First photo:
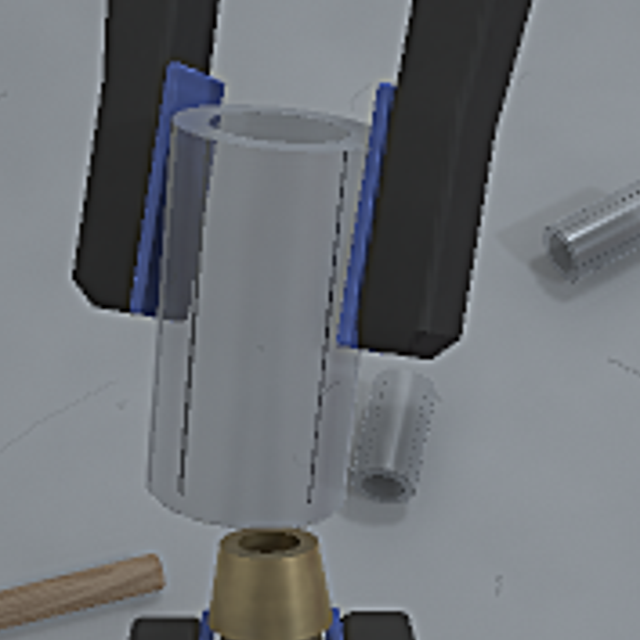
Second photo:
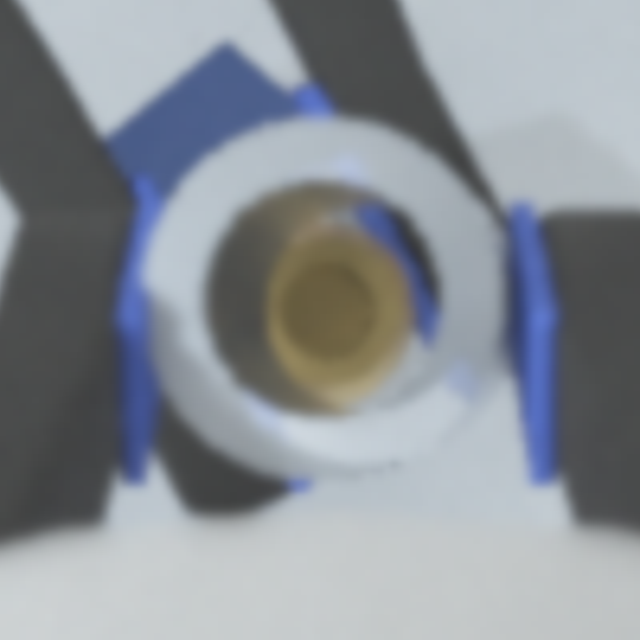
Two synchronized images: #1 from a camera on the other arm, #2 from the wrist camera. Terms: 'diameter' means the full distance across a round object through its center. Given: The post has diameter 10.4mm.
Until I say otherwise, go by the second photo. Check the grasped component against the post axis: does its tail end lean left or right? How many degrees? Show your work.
Leading end at (368, 308)
30 mm back along its center line: (321, 298)
If it were straight, that would be at (404, 297)
The difference has a component of 82.8 px left
At about 22.2 px/mm, that's 82.8 / 22.2 = 3.7 mm
Its tail end leans asin(3.7 / 30) = 7° that way, so its leading end points right
Answer: left, 7°
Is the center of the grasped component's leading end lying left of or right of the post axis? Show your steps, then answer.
Leading end at (368, 308), post at (326, 311)
Gap along the axis ≈ 4.1 mm
Pushed straight on, it lands at (364, 309)
Its miss has a component of 37.7 px right
Scale that way ≈ 18.47 px/mm
Offset = 37.7 / 18.47 = 2.0 mm
Answer: right
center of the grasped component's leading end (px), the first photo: (245, 492)
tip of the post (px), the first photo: (268, 542)
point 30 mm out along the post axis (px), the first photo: (260, 178)
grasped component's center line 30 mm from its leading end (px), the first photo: (278, 130)
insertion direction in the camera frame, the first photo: [0.02, 0.95, 0.32]
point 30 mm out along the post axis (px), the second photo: (354, 301)
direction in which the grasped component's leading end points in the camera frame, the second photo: [0.09, 0.11, 0.99]
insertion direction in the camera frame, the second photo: [-0.04, 0.11, 0.99]
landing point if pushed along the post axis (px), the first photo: (246, 539)
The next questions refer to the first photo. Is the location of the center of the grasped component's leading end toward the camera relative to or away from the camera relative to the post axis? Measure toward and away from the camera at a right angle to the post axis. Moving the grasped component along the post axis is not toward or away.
away
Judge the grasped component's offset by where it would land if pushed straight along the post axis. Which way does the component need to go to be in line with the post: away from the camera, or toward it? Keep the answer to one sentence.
It needs to go toward the camera.
